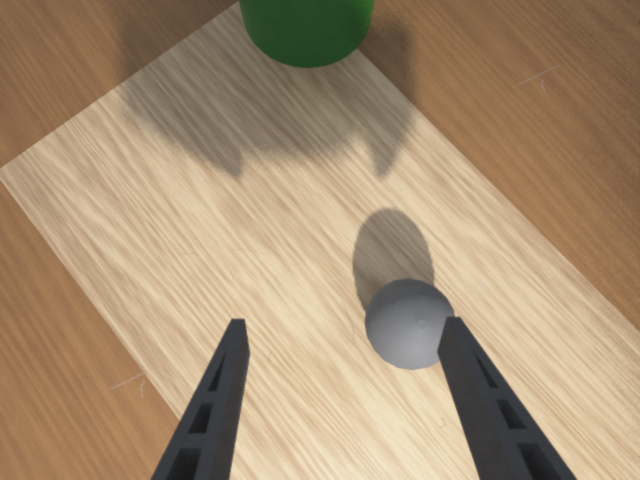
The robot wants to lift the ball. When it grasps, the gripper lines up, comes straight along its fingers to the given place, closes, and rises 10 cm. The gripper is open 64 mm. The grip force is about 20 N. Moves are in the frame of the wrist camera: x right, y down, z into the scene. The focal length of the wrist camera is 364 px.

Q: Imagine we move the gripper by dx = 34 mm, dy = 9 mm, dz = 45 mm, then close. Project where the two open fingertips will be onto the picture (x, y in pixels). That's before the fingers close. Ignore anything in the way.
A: [342, 330] and [483, 329]

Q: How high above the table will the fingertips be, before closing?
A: 24 mm

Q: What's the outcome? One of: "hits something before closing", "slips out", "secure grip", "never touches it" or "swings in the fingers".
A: secure grip
